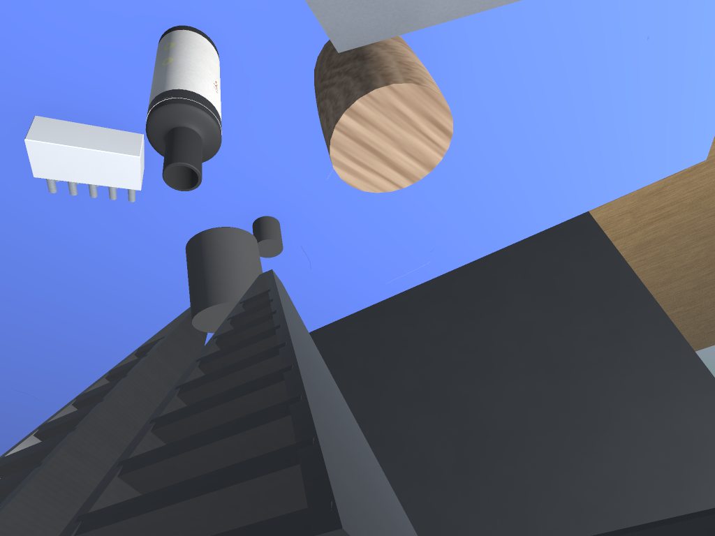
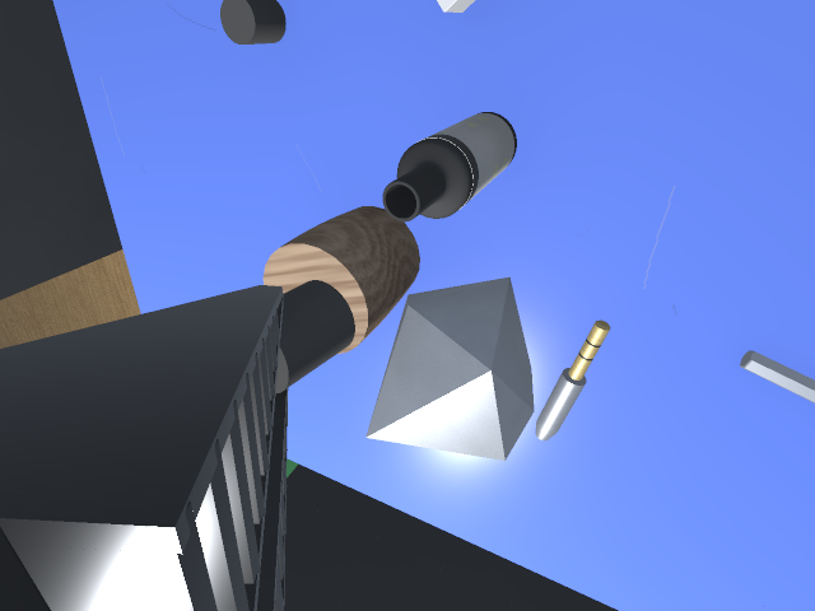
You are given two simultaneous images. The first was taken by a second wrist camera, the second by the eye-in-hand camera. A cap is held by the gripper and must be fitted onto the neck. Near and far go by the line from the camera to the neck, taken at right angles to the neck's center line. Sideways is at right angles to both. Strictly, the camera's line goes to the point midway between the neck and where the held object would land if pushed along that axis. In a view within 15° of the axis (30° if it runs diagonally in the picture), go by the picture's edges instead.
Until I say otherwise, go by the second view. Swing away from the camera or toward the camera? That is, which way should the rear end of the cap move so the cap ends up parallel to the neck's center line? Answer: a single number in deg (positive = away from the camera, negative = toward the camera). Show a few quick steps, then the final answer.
If it were straight, the cap would be seen about 46° from end-on
It's seen about 52° from end-on
Its rear end leans 52 - 46 = 6° away from the camera, so its leading end points toward the camera
Answer: -6
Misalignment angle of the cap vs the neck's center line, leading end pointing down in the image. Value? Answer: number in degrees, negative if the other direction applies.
8
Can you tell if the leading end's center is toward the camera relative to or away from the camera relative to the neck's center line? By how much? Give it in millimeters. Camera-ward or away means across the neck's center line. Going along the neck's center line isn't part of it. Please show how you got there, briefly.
The second view: leading end at (326, 315), neck at (400, 201)
The first view: leading end at (222, 246), neck at (182, 177)
Let g be the gap along the axis, d the offset away from the second view's camera, and s the offset downward in the second view
s ≈ 10.5 mm
In the second view it looks 26.7 mm out along the axis: 0.52 g + 0.85 d - 0.07 s = 26.7
In the first view it looks 14.9 mm out along the axis: 0.64 g - 0.03 d - 0.77 s = 14.9
Solving: g = 36.4 mm, d = 10.0 mm
Answer: Away, 10.0 mm
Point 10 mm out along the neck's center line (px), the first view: (181, 200)
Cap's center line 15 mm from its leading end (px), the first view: (229, 302)
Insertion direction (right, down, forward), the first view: [-0.21, -0.79, 0.58]
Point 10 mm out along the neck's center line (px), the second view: (382, 213)
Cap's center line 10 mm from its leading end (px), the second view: (292, 335)
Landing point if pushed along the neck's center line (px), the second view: (399, 252)
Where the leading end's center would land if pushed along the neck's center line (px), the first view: (220, 153)
